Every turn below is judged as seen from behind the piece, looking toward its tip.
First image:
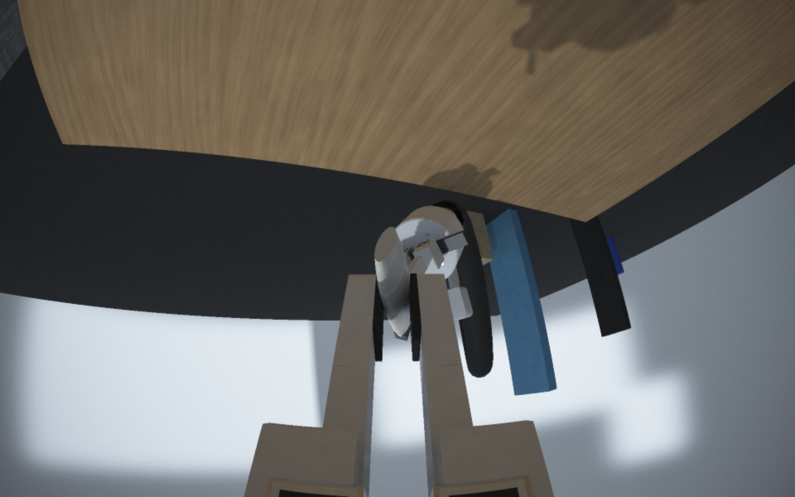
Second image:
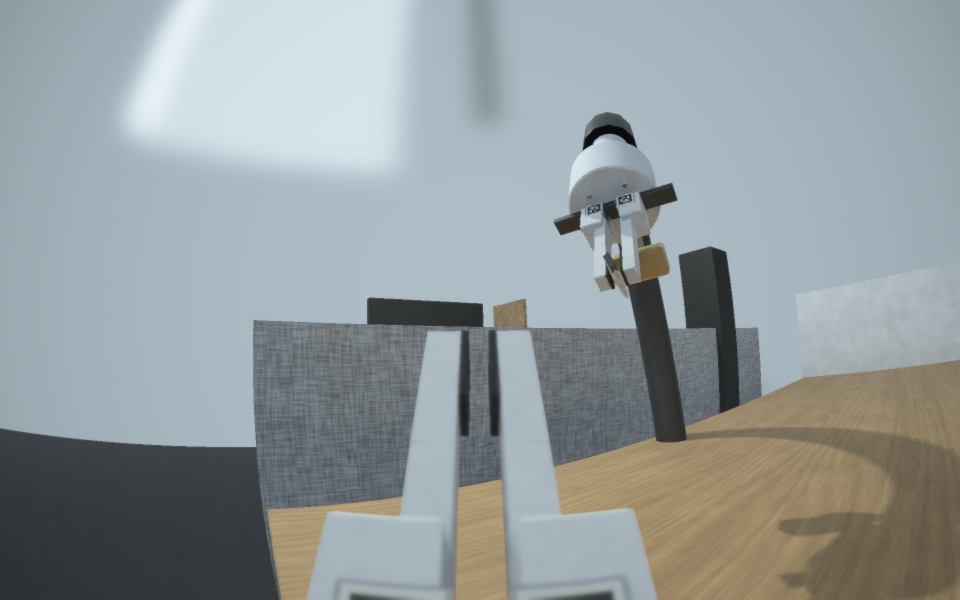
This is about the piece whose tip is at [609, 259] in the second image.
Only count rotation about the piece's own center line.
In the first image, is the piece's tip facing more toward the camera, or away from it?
Away
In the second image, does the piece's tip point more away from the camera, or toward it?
Toward
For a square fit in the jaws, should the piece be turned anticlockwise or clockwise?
Anticlockwise
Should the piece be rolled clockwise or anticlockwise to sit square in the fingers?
Anticlockwise
